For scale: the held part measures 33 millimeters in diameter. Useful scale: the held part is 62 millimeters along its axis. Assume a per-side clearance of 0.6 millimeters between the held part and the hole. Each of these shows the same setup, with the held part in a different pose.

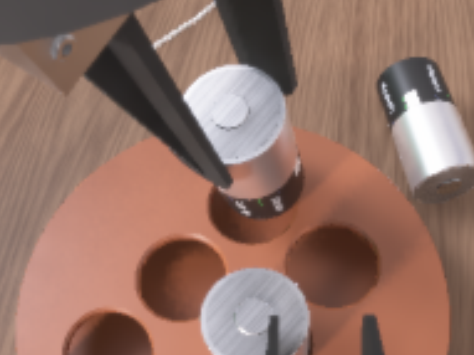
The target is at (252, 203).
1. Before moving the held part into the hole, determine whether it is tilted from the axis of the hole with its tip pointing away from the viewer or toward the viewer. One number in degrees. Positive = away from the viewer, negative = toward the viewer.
10

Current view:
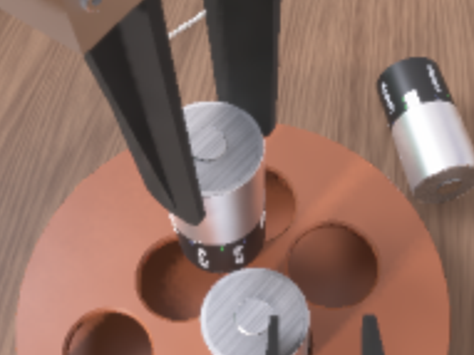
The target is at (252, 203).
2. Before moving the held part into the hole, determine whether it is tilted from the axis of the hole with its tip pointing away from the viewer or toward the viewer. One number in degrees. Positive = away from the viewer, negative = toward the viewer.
1

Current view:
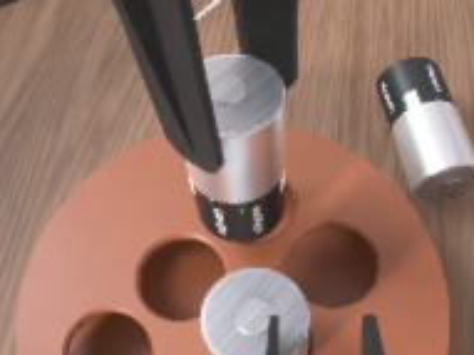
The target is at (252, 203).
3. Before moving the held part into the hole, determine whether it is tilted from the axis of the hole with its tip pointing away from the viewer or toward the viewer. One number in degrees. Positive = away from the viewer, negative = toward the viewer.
-3
